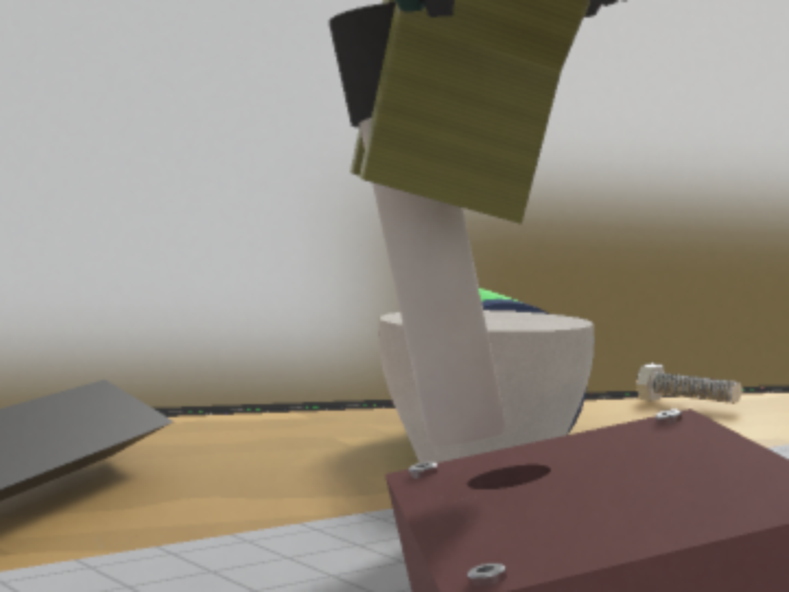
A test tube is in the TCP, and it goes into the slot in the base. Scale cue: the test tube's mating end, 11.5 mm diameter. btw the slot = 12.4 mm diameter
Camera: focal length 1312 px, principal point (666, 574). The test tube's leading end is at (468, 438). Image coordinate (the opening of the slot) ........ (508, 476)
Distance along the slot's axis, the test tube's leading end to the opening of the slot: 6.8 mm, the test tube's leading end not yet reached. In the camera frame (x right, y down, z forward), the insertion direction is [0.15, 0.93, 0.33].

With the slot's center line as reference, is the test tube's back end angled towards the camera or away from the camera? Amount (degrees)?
away, 6.3 degrees
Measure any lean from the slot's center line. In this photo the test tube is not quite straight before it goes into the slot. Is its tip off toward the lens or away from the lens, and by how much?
Toward the lens, 6.3°
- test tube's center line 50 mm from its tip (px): (392, 76)
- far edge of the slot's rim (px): (506, 467)
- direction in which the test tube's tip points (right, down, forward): [0.17, 0.96, 0.23]
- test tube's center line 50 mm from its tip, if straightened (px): (393, 71)
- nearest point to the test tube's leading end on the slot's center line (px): (500, 432)
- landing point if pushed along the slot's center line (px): (477, 483)
